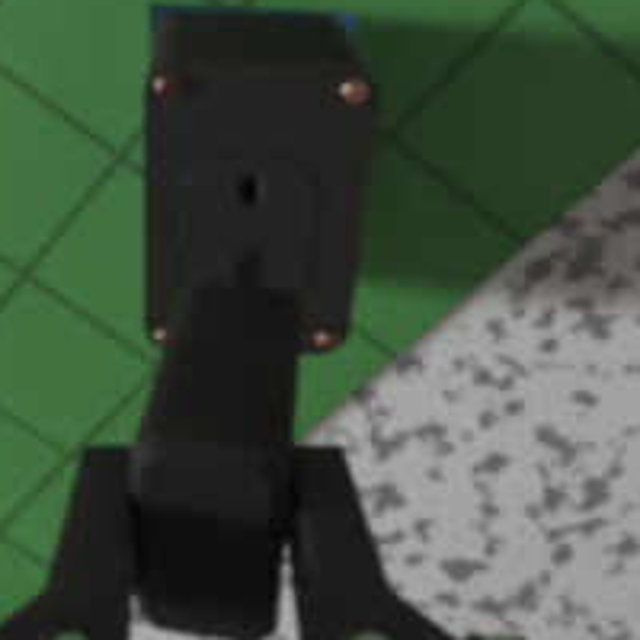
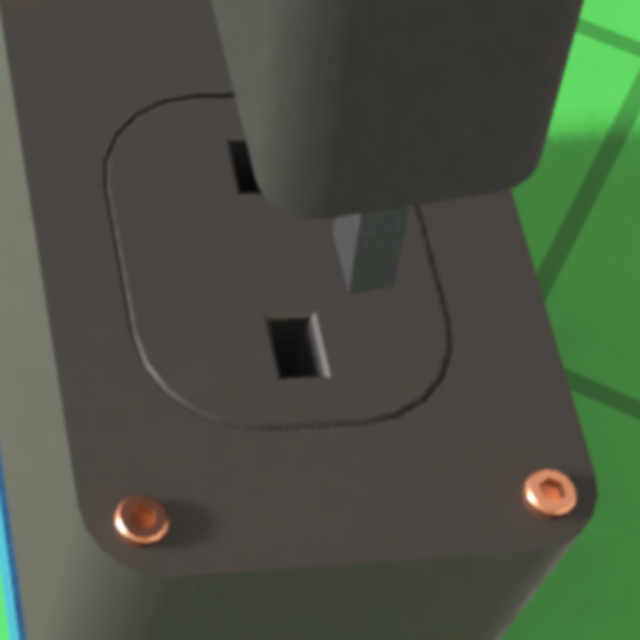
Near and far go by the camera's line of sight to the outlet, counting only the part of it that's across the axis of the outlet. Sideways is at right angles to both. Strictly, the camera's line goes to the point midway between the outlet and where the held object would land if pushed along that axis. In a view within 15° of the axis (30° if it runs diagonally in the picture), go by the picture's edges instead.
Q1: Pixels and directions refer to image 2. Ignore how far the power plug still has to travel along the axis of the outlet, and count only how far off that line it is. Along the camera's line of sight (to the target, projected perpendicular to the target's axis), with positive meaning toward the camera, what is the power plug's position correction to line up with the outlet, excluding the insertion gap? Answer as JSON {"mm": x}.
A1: {"mm": -4.8}

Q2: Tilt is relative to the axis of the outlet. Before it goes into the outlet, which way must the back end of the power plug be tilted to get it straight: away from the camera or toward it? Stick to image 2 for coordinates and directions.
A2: The back end must be tilted 5° away from the camera.

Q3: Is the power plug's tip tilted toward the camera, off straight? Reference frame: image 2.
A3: No.

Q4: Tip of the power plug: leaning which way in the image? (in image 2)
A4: Right

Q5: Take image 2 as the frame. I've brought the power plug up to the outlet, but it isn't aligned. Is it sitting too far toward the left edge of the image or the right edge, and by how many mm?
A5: The right edge, 2.2 mm
